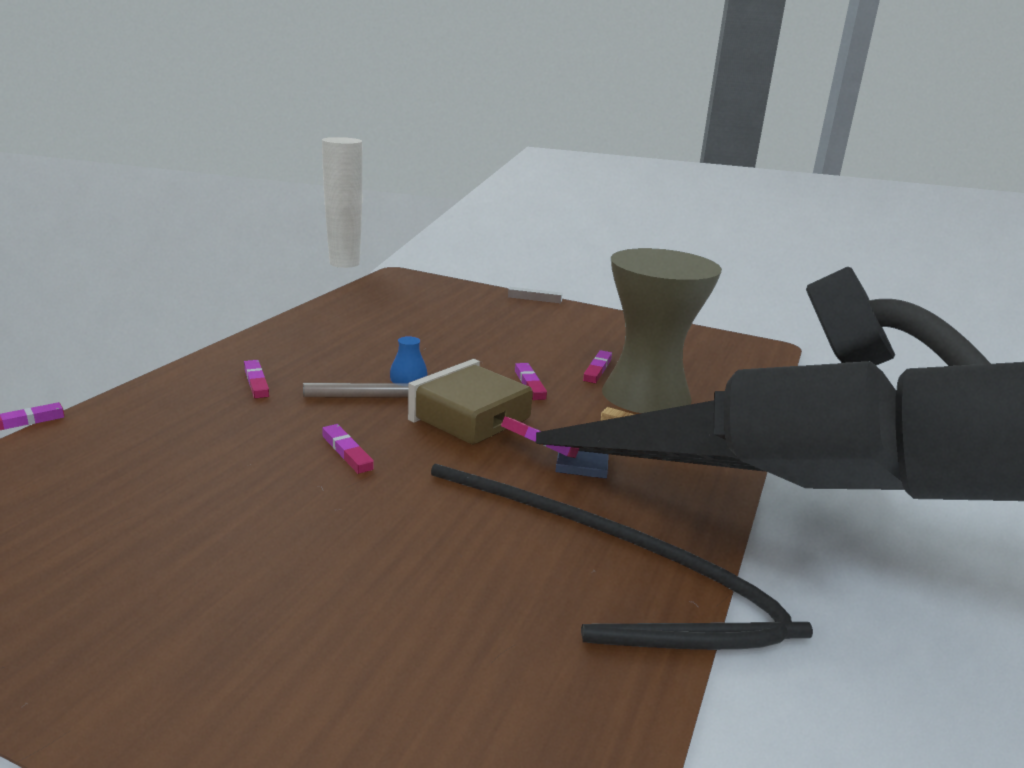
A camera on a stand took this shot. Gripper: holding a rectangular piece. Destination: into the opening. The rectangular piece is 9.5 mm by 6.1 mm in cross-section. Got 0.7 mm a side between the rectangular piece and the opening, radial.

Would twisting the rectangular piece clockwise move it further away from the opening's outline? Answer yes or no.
Yes
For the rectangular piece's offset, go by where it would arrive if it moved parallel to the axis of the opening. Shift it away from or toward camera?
Away
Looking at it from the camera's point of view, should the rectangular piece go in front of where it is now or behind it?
behind
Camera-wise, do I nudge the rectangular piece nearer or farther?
farther
